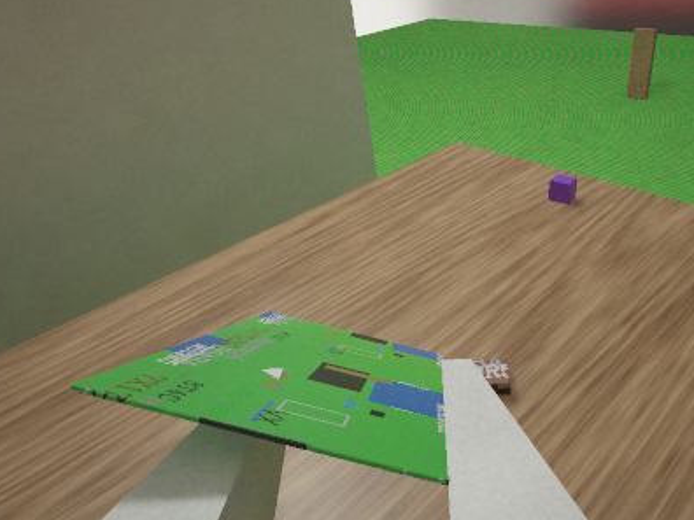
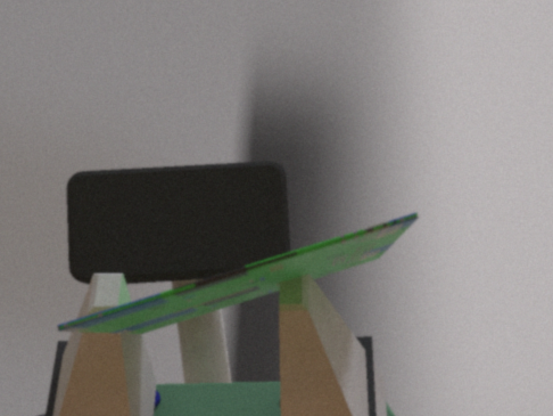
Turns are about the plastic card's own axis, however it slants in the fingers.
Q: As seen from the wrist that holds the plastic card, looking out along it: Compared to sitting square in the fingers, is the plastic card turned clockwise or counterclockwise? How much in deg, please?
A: clockwise, 17°
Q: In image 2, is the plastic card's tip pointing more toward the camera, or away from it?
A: toward
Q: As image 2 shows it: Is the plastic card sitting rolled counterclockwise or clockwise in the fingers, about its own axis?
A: counterclockwise
